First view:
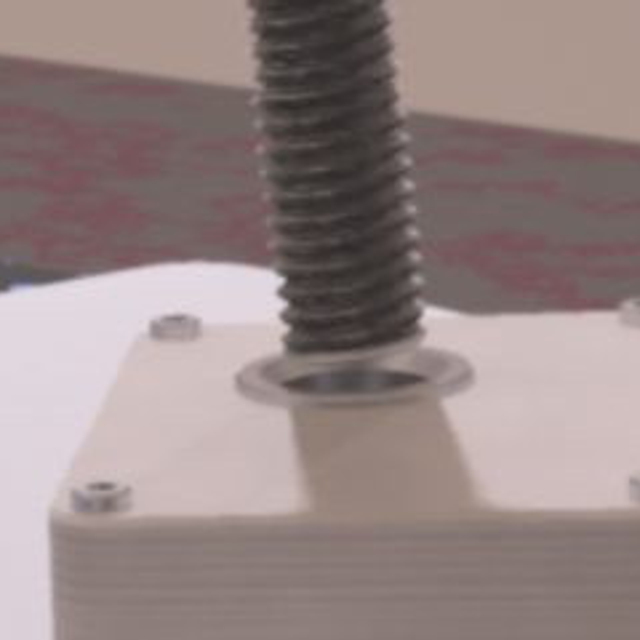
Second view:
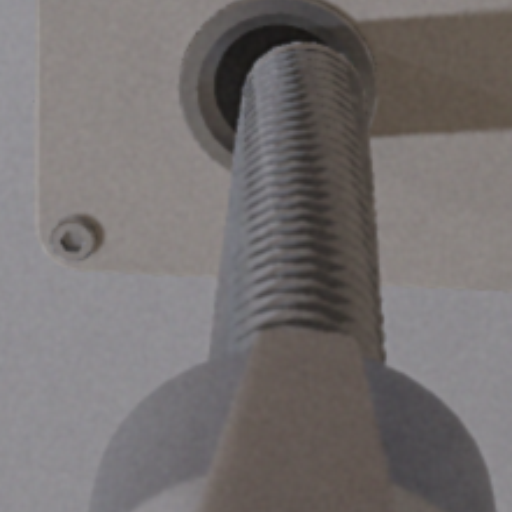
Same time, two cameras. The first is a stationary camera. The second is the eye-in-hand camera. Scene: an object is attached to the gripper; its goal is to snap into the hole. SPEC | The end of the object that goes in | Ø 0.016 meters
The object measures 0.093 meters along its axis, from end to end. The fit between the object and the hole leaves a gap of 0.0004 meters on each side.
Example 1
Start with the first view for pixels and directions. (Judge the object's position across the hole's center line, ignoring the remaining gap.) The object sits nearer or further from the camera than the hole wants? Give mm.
Nearer, 3 mm.
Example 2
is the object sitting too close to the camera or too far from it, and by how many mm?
too close to the camera, 3 mm
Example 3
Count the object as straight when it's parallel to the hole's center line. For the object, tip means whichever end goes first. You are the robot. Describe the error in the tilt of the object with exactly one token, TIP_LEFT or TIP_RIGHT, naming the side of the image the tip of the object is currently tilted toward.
TIP_RIGHT
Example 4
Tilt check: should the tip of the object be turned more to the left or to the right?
left
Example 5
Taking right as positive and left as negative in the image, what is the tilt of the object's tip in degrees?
6°
